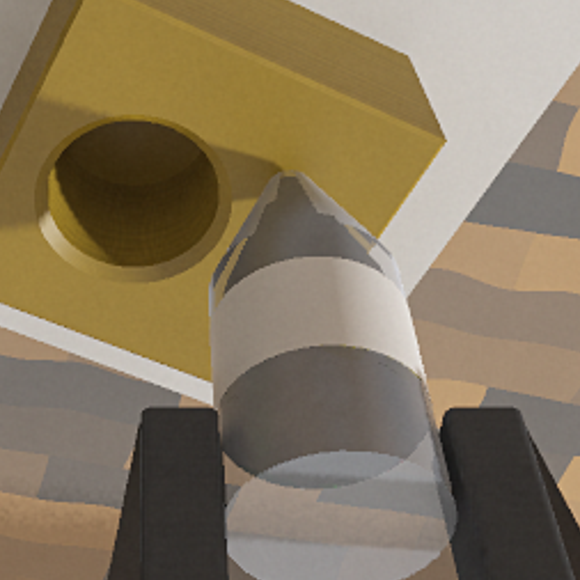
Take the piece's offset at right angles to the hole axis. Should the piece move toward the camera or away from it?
away
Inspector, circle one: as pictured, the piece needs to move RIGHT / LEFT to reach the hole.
Left
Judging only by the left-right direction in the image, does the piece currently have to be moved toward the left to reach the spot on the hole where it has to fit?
Yes
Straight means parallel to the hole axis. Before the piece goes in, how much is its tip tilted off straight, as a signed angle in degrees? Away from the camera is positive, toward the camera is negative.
-7°
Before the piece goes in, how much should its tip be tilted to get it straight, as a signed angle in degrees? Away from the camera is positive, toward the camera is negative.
+7°
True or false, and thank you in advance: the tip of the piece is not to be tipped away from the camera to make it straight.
False
